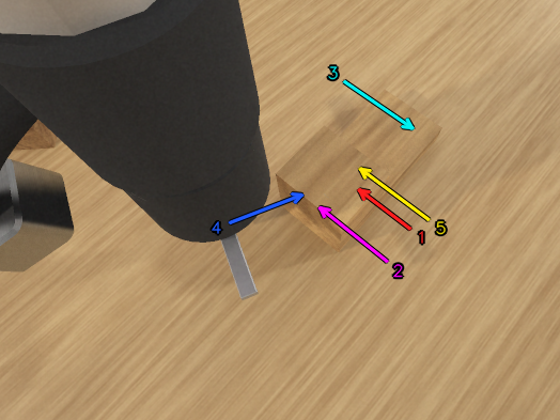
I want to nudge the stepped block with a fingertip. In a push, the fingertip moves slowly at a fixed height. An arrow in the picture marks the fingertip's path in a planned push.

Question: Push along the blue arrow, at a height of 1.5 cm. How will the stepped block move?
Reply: It slides along with almost no turn.
